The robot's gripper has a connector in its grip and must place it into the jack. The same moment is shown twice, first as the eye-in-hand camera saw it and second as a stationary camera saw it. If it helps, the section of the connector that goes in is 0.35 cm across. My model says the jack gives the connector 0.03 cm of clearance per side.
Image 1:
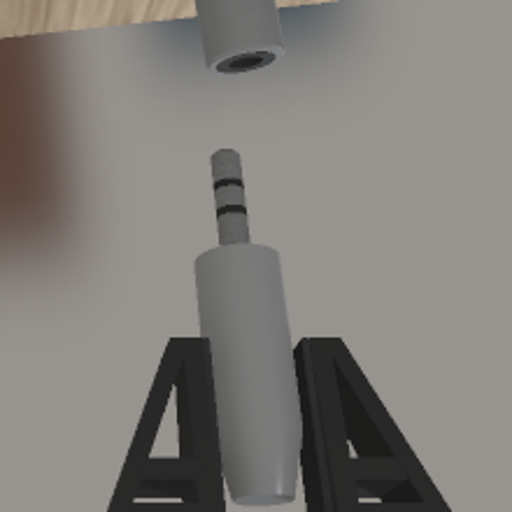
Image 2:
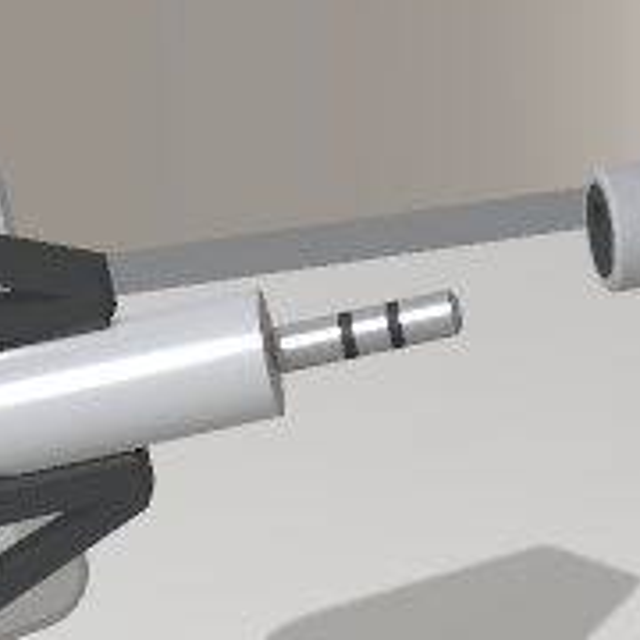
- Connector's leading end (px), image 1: (224, 153)
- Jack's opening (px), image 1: (245, 62)
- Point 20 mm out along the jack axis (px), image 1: (275, 221)
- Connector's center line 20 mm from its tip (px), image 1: (242, 310)
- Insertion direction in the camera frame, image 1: [-0.12, -0.97, 0.23]
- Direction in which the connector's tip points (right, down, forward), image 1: [0.00, -0.88, 0.47]
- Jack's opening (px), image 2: (600, 230)
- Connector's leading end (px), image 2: (459, 311)
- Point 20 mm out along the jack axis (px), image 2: (336, 269)
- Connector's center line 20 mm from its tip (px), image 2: (189, 370)
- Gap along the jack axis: 11.1 mm
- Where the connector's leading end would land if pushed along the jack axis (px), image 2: (604, 288)
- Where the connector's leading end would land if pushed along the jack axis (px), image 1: (209, 66)
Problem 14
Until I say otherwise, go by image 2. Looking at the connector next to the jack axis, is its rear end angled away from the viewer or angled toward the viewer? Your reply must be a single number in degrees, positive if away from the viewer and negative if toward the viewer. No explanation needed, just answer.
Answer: +15.8
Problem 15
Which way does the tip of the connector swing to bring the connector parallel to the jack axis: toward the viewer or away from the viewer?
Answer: Away
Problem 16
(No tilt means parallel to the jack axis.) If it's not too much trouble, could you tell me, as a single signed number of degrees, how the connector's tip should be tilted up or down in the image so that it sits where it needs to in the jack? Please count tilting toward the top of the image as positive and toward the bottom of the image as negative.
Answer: -3.6°
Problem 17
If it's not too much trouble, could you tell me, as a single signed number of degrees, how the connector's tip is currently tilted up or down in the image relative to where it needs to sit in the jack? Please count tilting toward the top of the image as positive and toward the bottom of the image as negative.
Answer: +3.6°
